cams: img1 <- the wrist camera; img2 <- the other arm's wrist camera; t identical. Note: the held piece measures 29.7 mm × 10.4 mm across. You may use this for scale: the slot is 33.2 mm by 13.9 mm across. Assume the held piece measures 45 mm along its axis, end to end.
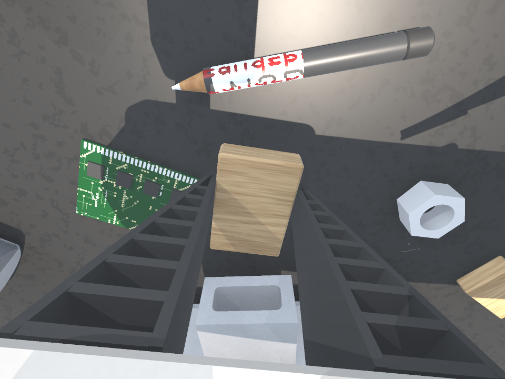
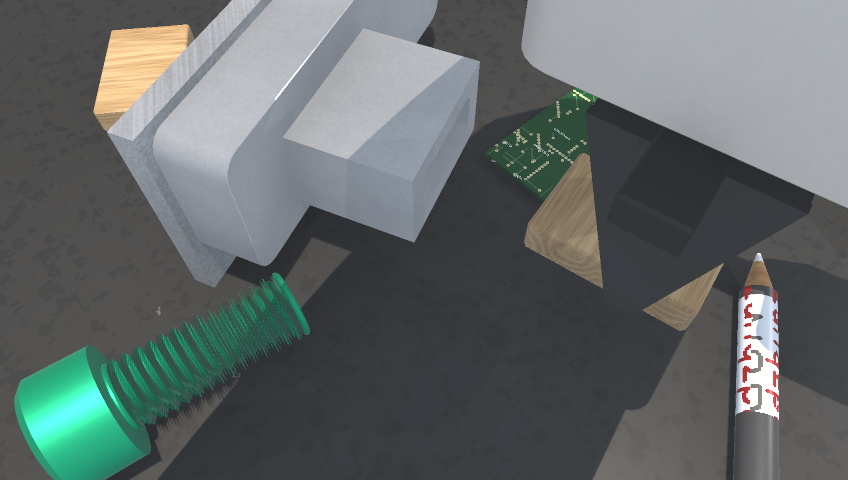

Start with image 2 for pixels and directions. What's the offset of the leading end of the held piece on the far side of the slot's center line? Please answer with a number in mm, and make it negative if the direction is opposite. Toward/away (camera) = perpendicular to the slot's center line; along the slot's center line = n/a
2.4

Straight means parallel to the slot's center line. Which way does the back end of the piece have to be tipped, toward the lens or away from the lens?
Away from the lens

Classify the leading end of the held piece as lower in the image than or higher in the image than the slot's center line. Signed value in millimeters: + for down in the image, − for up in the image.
3.0

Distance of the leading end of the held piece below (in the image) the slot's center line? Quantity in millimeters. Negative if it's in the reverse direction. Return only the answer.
3.0

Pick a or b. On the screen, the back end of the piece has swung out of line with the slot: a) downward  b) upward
a

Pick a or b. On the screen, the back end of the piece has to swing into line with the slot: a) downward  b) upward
b

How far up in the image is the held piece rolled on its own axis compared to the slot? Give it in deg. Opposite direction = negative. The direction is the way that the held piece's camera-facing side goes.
0
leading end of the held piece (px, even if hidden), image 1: [244, 245]
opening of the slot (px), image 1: [247, 297]
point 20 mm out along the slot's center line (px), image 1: [244, 269]
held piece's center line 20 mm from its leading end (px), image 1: [251, 209]
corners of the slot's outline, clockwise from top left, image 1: [215, 286], [280, 285], [282, 309], [211, 311]
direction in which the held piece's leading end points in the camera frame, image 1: [-0.15, 0.84, 0.52]
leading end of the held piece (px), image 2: [552, 197]
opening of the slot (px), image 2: [447, 151]
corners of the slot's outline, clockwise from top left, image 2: [470, 93], [467, 128], [423, 211], [423, 179]
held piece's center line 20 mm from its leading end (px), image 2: [620, 232]
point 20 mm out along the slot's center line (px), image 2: [516, 173]
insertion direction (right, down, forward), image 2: [-0.92, -0.33, 0.22]
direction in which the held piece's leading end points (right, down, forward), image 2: [-0.82, -0.48, 0.32]
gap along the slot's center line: 30.8 mm
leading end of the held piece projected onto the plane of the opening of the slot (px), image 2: [445, 162]
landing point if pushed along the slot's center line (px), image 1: [248, 291]
